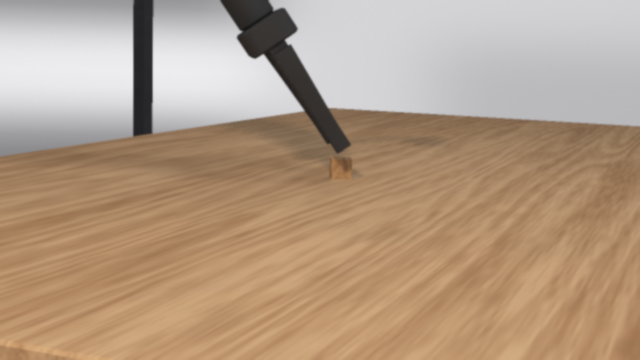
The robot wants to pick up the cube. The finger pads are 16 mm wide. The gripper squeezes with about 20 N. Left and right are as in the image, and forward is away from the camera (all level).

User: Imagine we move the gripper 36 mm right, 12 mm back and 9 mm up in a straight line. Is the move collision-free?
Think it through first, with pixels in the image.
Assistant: Path of the gripper's tip: (338, 144) to (374, 137)
Height above the table: 35 mm to 44 mm
Nothing is in the way.
Answer: Yes
